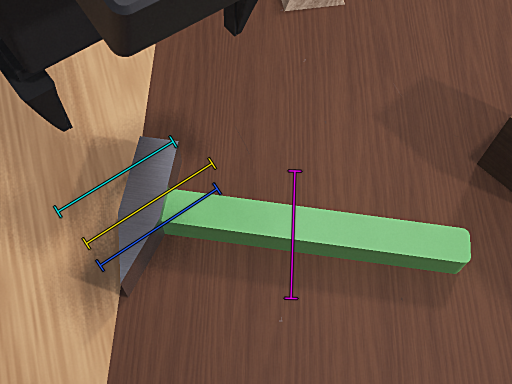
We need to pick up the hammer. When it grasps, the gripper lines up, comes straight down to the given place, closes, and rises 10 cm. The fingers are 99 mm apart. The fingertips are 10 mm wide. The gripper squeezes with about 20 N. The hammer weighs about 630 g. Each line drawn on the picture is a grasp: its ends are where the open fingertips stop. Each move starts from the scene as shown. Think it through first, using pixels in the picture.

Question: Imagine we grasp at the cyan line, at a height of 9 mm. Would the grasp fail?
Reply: Open fingertips: (57, 211) and (173, 141)
Way in: clear.
The fingers overlap it by 20 mm from their tips.
They meet a corner or a slope.
That's too steep for friction to hold.
Answer: Yes

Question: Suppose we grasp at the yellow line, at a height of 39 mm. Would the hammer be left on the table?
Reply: Open fingertips: (86, 243) and (212, 163)
Way in: clear.
Between the pads: nothing. They close 10 mm short of it.
Answer: Yes.
